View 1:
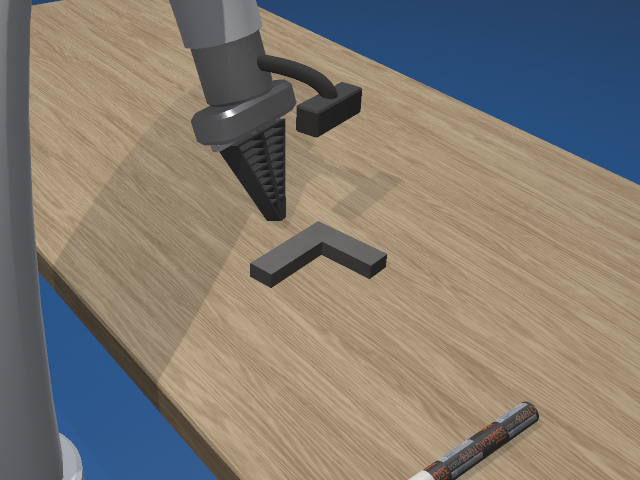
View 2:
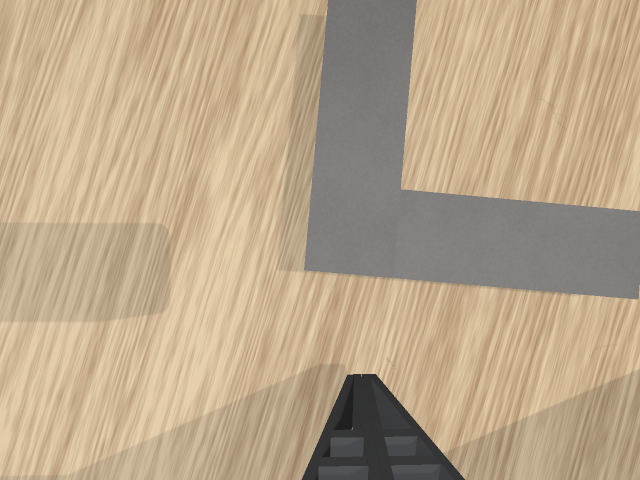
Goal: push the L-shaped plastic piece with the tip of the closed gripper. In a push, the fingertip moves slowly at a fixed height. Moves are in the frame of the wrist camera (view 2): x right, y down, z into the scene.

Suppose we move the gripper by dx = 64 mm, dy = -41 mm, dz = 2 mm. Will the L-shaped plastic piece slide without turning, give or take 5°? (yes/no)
no

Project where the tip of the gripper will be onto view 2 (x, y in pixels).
(588, 249)

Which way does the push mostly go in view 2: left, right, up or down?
right

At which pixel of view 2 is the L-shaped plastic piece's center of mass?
(426, 187)
